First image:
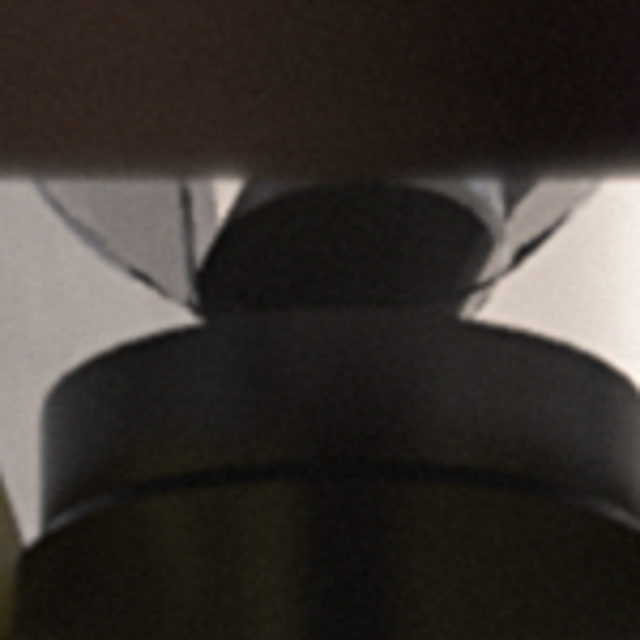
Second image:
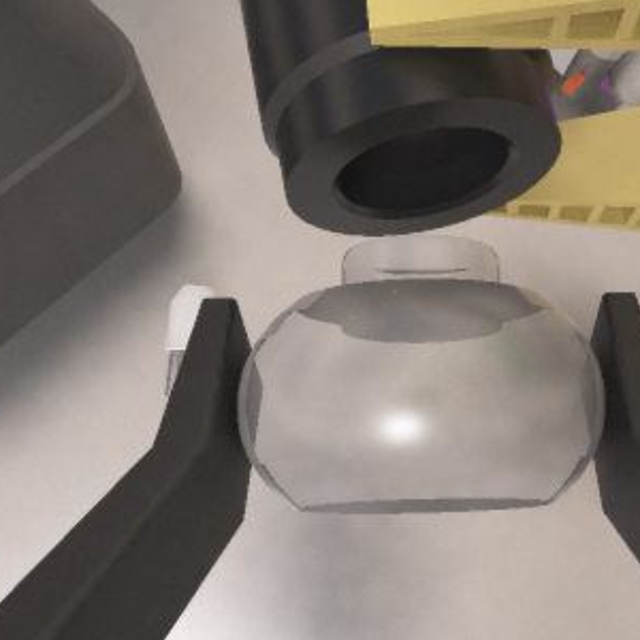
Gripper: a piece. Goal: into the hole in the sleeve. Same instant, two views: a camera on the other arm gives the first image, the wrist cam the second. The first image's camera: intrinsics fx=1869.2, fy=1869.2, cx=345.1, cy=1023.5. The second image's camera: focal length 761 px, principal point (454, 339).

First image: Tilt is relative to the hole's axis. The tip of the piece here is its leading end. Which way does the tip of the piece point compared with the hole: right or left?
Right

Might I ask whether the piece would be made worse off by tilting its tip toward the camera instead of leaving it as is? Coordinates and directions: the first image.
Yes

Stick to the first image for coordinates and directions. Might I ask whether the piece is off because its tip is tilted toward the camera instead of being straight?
Yes

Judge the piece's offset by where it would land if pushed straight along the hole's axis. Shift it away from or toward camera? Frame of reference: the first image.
Toward

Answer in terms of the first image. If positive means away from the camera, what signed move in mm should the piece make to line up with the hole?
-3.1 mm

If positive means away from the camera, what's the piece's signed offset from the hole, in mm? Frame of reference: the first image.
+3.1 mm
